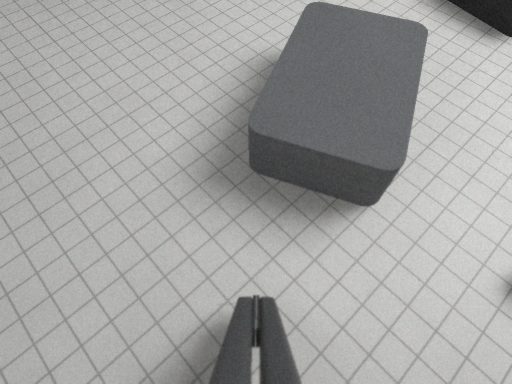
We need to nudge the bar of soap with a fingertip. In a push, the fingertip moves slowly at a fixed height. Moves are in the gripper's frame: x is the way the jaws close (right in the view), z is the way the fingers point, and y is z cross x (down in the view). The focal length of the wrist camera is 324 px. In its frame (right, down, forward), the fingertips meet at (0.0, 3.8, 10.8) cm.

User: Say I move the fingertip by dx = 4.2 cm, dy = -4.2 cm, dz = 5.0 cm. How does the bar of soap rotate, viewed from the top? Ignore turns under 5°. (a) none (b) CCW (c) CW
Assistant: b
